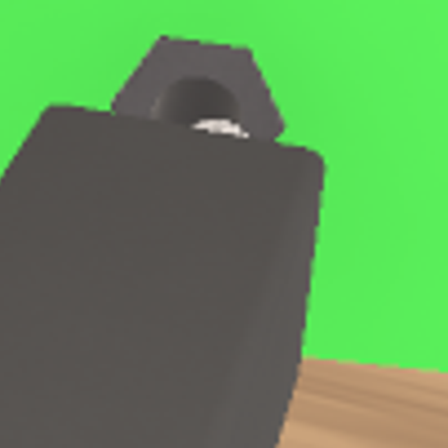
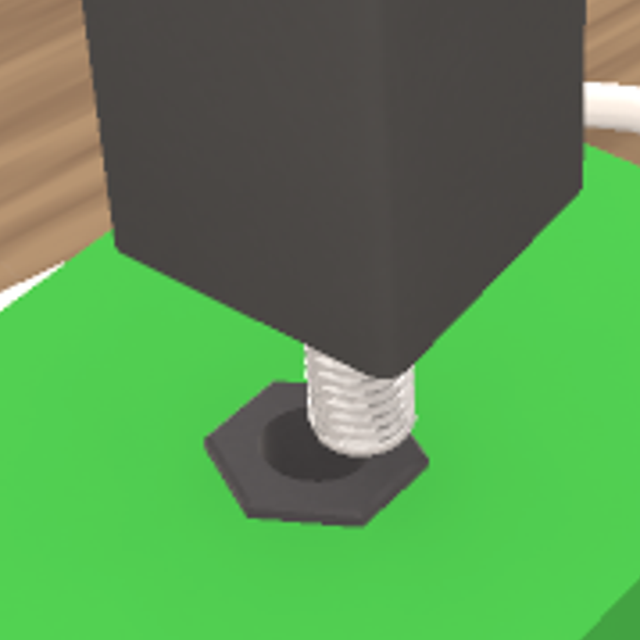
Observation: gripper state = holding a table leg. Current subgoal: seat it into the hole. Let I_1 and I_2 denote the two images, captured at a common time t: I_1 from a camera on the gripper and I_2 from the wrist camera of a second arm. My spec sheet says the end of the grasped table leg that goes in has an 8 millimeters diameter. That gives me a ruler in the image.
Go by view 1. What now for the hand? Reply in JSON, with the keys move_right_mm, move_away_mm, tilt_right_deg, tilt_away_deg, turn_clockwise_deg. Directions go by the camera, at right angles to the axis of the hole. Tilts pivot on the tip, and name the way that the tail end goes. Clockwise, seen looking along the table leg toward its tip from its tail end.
{"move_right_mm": -2.5, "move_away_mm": -2.5, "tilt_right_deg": 7, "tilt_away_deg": -1, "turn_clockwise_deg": 0}
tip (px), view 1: (218, 155)
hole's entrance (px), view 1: (198, 119)
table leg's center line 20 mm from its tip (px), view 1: (176, 250)
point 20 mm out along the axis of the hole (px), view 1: (182, 210)
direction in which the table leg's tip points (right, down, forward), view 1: [0.04, -0.56, 0.83]
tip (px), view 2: (362, 419)
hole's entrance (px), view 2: (316, 443)
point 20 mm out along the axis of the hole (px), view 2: (317, 220)
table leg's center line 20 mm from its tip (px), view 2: (350, 213)
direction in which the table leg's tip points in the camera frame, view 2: [0.02, 0.57, 0.82]
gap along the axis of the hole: 2.1 mm
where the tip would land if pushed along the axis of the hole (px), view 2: (362, 441)
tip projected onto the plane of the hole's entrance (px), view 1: (219, 146)

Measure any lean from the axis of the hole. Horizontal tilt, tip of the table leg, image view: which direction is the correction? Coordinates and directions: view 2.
Left

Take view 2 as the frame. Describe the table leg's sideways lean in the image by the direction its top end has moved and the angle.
Left, 3.4°

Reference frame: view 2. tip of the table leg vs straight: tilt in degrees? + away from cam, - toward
+6.2°
